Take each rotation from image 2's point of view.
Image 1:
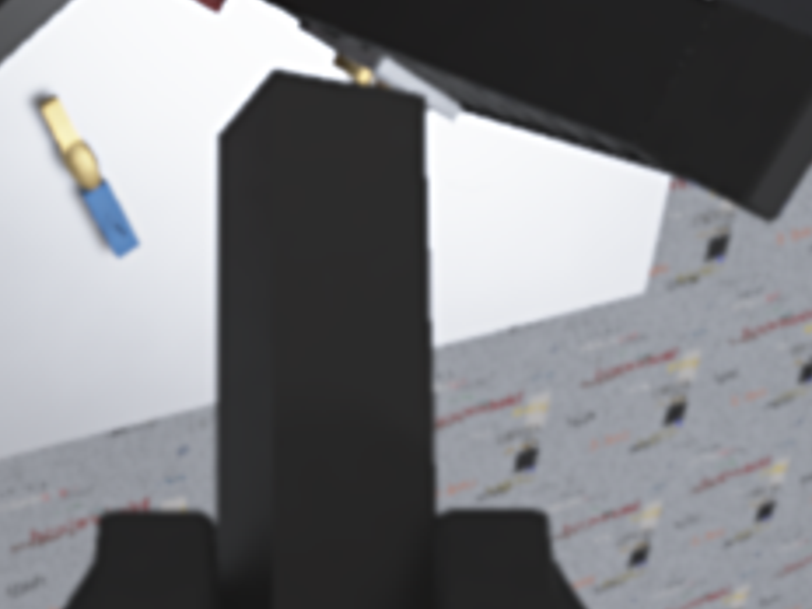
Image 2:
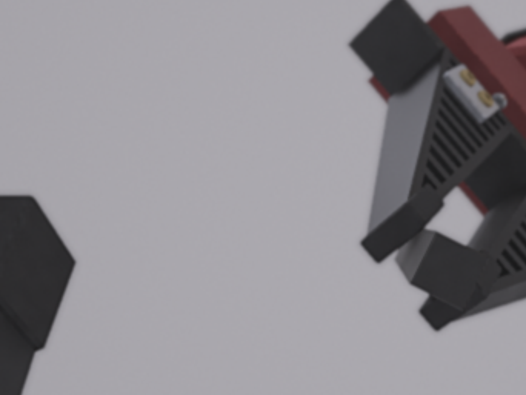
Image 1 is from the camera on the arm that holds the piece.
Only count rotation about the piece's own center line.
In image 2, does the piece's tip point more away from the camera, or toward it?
Toward
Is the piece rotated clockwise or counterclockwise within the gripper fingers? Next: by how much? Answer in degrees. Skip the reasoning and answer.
Counterclockwise, 23°
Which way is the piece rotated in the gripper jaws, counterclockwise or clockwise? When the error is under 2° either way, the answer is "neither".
Counterclockwise
